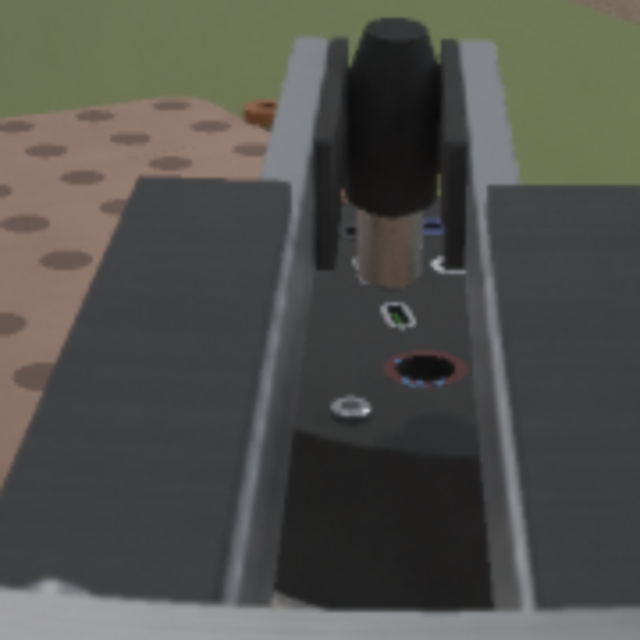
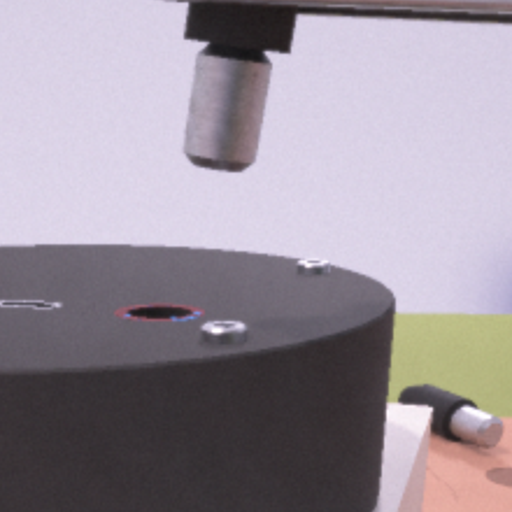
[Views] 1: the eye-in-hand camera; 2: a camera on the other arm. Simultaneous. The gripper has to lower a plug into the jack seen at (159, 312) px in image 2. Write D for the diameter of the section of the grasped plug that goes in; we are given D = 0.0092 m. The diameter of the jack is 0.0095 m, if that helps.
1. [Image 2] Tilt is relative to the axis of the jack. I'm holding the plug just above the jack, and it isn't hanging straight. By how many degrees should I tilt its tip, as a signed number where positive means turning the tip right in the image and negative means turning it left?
8°
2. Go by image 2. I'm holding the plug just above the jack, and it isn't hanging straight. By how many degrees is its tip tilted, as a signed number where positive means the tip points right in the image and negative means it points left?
-8°
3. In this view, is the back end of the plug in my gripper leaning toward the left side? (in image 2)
No
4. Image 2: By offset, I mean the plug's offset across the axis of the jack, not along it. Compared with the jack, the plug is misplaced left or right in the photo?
Right
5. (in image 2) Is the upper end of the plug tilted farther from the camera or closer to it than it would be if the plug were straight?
closer
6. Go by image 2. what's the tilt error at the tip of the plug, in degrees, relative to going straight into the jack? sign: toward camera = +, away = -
-4°
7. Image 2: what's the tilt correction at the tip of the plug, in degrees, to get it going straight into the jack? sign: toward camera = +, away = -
+4°
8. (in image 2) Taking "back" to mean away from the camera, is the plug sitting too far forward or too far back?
too far forward
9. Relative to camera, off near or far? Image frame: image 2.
Near
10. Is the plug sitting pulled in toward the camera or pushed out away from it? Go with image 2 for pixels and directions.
Pulled in toward the camera, 11 mm.
